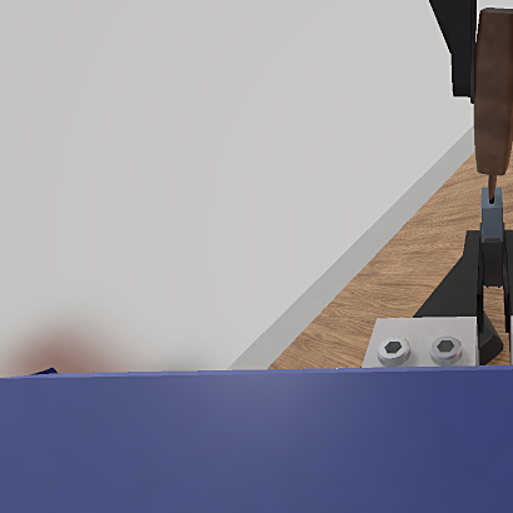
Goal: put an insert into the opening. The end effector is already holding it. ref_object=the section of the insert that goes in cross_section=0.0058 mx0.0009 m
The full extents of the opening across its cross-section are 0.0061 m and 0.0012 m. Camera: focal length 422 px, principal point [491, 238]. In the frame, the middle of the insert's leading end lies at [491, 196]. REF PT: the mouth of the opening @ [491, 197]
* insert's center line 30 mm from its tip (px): [497, 57]
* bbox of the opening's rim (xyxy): [489, 190, 494, 203]
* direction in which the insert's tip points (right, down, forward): [-0.04, 0.82, 0.57]
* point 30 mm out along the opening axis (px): [489, 58]
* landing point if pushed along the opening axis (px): [491, 197]

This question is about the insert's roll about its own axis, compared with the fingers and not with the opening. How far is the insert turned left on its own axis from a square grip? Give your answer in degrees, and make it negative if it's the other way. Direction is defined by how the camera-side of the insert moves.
13

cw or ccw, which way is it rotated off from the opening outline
cw

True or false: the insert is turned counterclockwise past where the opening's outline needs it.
False

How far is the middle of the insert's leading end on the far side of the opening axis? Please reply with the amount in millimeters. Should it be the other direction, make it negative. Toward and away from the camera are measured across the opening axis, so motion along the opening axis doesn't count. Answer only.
-0.1

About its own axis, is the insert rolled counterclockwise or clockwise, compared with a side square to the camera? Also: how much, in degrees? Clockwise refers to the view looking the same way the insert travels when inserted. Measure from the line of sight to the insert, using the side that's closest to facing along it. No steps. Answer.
clockwise, 11 deg
